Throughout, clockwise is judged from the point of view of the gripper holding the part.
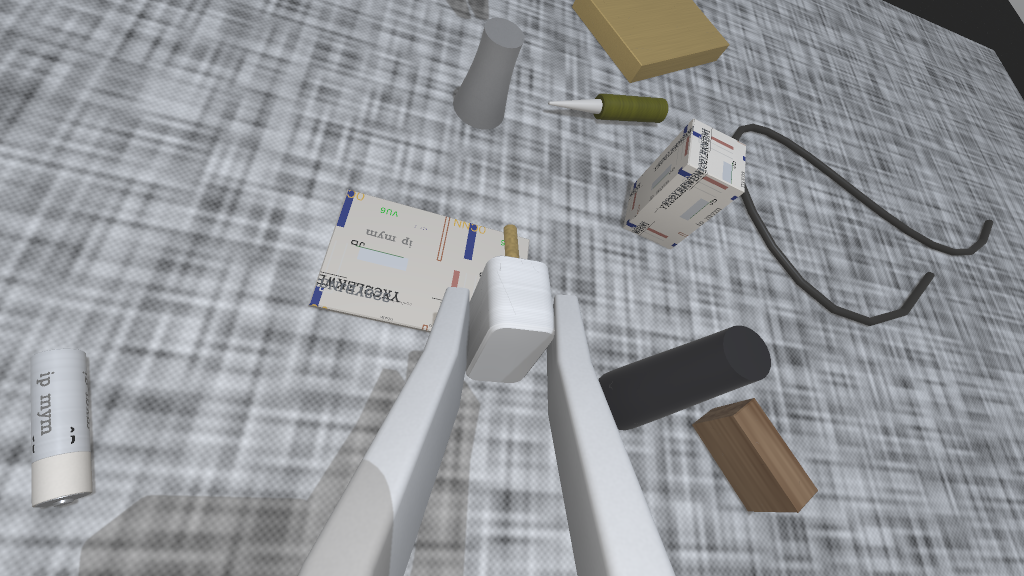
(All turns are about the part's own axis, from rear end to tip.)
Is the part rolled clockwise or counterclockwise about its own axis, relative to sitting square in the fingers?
Clockwise
